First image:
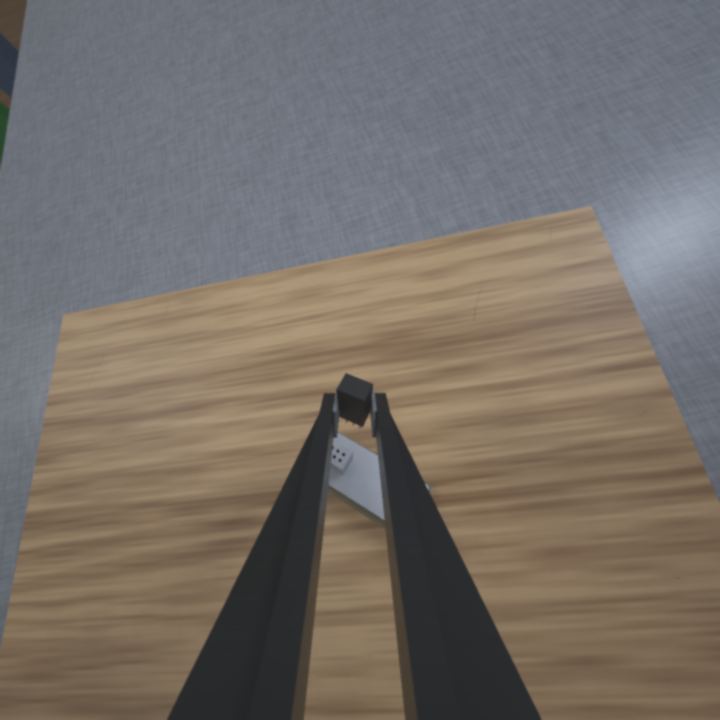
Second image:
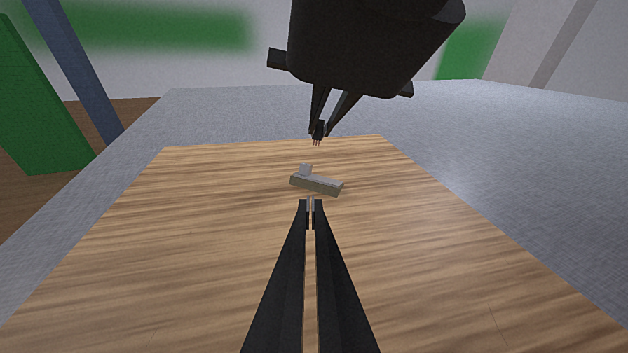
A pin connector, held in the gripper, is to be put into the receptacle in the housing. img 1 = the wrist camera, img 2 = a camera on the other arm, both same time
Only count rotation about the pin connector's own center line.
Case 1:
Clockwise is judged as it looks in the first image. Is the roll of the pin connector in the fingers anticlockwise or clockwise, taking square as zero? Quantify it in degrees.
Clockwise, 25°
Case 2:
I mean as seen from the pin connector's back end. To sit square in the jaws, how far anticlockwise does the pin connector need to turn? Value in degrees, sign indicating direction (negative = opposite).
25
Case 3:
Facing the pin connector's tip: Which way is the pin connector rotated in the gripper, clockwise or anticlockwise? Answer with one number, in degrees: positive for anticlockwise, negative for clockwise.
25
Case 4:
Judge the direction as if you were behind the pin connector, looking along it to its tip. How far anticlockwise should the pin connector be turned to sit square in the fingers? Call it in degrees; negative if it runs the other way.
25
